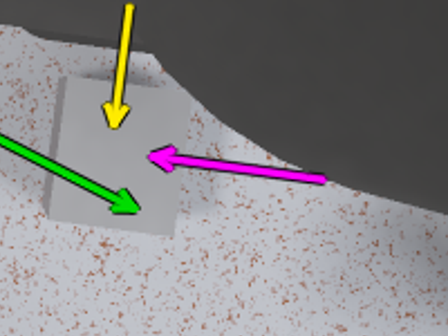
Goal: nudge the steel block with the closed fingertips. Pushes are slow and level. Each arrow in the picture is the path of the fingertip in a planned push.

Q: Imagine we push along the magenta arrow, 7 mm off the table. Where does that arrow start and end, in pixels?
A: From [323, 179] to [153, 156]

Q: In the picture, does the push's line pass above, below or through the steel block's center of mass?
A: Through it

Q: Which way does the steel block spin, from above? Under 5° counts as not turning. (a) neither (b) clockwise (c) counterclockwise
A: a
